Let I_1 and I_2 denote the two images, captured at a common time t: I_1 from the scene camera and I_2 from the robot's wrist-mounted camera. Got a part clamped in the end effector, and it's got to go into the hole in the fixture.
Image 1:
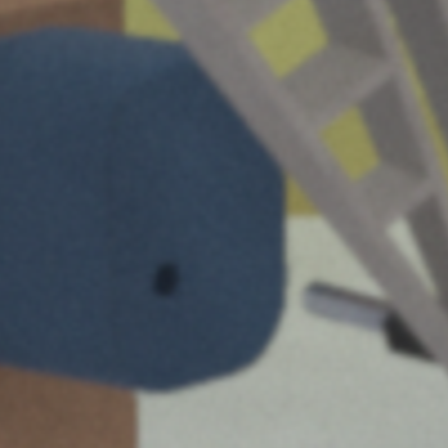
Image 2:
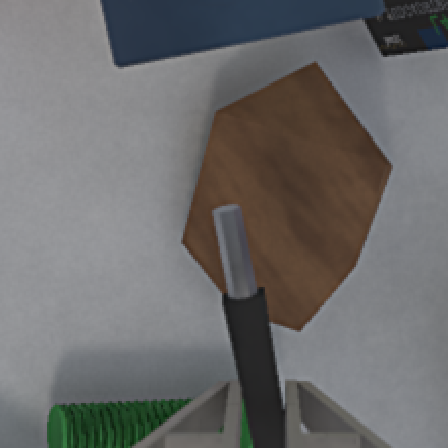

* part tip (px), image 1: [312, 296]
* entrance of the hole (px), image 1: [166, 281]
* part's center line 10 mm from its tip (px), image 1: [382, 316]
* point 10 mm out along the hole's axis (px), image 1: [232, 293]
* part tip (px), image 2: [226, 207]
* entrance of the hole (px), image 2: [188, 54]
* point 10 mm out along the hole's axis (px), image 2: [203, 127]
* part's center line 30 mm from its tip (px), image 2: [265, 408]
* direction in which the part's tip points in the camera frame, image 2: [-0.17, -0.95, -0.25]
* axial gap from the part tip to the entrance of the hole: 21.4 mm
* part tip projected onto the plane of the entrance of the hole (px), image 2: [194, 53]
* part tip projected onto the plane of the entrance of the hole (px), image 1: [169, 272]
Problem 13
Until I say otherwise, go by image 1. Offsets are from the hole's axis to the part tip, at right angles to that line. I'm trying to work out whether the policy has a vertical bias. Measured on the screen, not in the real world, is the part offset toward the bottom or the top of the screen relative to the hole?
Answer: Top
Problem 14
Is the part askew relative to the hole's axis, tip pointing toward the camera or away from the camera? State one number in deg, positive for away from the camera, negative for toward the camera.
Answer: -3
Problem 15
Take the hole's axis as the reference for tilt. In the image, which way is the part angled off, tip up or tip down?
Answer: Tip up
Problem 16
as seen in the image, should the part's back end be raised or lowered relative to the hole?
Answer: it should be raised.
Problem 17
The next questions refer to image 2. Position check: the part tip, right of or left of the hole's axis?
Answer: right
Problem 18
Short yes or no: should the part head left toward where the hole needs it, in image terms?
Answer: Yes
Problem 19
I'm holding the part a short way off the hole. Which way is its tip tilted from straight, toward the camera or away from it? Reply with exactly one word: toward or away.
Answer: toward
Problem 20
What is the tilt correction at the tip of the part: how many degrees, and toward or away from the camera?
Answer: 5° away from the camera
